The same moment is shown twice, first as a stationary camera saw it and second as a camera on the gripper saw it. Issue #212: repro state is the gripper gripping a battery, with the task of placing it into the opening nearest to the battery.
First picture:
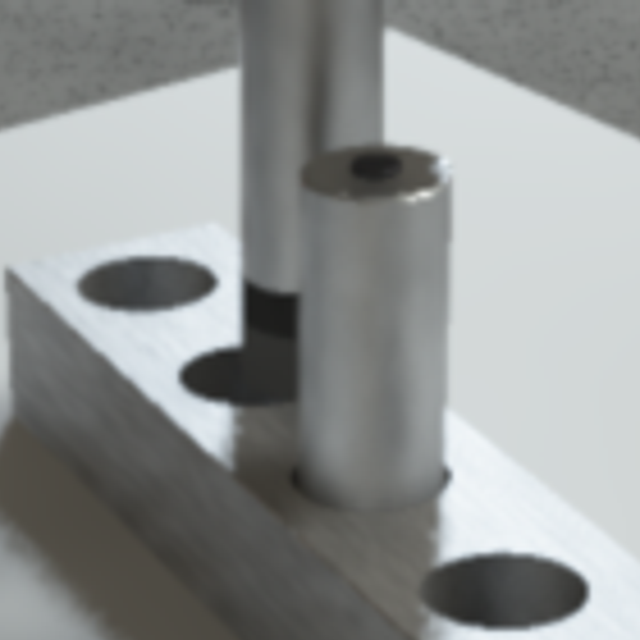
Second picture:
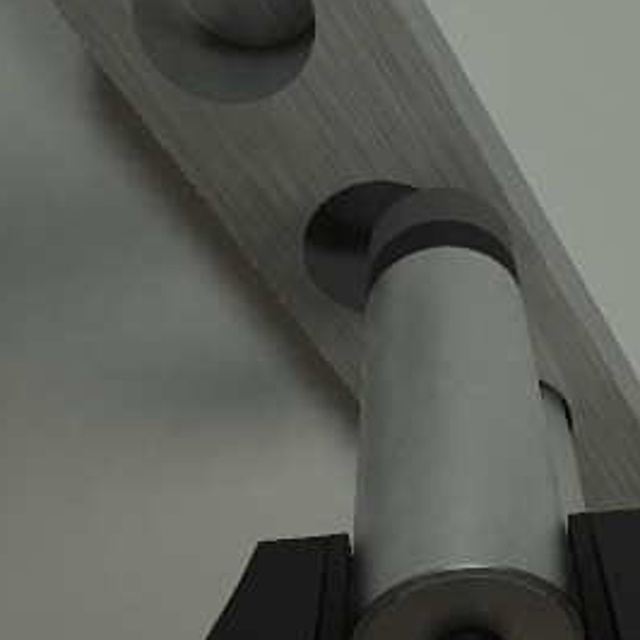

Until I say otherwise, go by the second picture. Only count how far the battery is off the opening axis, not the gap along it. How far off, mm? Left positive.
-8.7 mm
